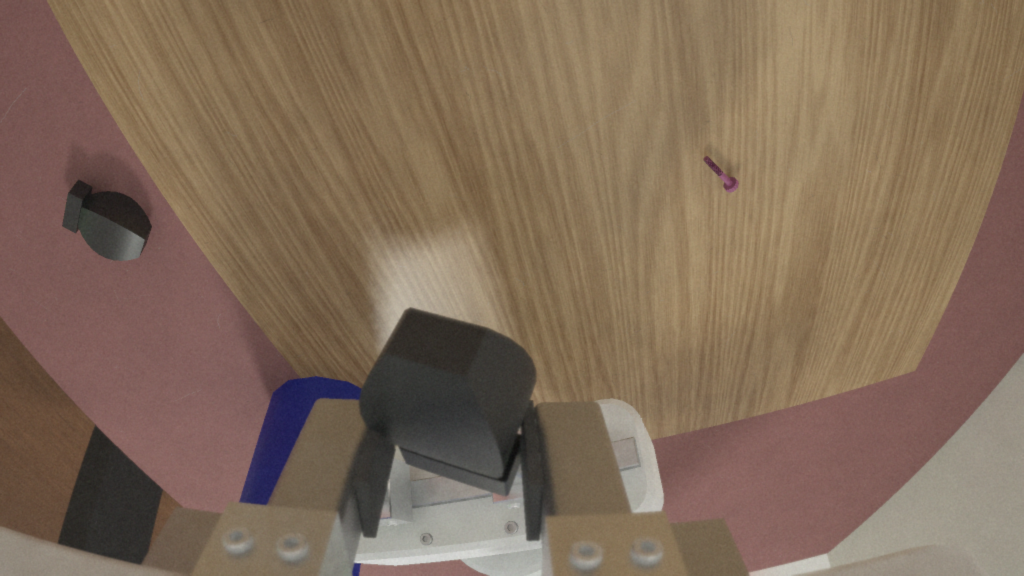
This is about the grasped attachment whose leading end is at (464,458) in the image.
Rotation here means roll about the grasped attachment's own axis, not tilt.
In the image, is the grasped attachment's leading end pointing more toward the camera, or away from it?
away
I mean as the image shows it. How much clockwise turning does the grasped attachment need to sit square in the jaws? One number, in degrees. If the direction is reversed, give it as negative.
-20
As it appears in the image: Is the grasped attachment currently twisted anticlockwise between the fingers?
no
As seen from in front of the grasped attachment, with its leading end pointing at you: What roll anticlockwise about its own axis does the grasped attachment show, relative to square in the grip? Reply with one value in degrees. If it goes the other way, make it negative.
+20
